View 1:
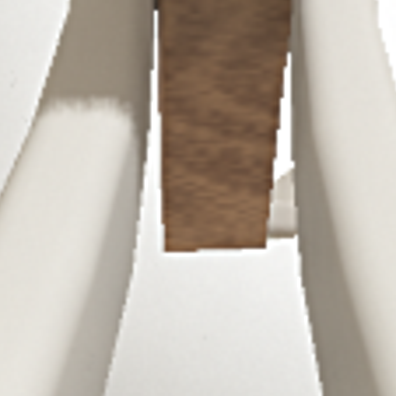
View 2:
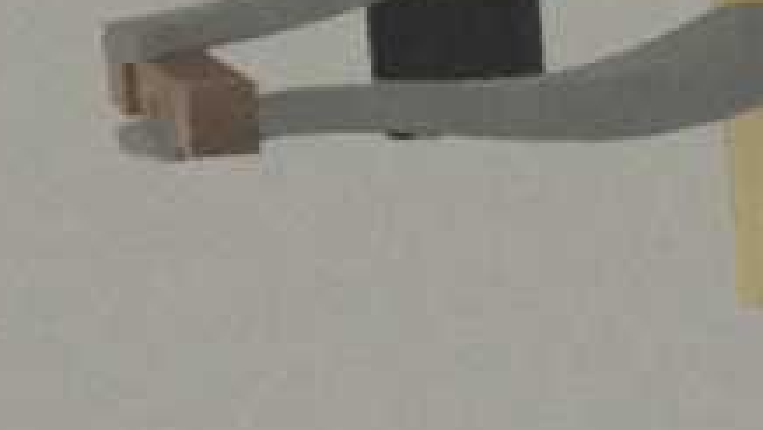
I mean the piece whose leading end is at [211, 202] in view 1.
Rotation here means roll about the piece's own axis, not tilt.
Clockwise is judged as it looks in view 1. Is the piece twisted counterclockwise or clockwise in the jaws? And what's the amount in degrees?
counterclockwise, 5°
